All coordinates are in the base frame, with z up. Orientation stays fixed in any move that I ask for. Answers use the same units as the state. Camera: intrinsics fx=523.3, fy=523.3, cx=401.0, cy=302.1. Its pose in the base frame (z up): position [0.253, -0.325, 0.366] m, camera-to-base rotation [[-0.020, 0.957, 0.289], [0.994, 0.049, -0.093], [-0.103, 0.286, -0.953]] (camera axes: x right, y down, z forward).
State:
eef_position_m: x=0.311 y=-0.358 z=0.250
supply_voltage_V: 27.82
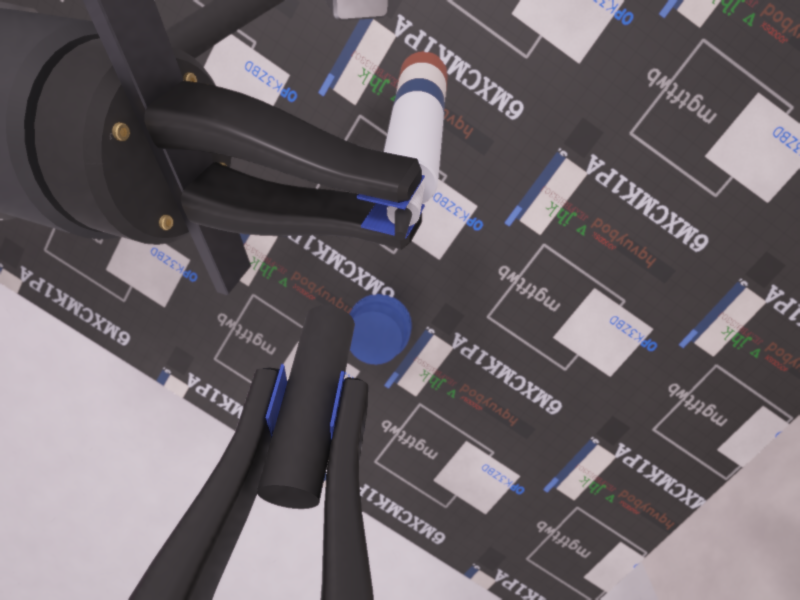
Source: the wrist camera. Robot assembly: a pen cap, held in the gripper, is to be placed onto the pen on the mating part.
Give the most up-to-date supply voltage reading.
27.82 V
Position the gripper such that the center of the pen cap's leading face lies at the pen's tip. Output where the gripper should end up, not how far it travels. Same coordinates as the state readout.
x=0.288 y=-0.340 z=0.244
